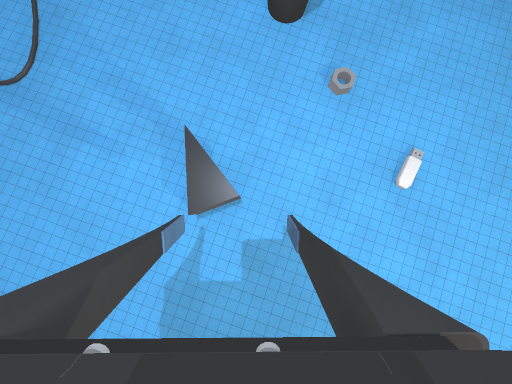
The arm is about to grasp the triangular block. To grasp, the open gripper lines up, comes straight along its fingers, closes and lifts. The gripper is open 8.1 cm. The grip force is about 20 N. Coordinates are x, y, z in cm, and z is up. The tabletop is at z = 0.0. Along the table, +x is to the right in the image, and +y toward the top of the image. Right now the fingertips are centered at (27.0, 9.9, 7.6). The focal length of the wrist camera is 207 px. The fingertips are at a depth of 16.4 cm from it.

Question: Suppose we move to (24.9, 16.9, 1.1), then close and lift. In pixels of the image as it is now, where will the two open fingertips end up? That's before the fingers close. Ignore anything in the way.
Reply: (187, 157) and (259, 157)

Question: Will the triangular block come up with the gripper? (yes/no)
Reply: yes
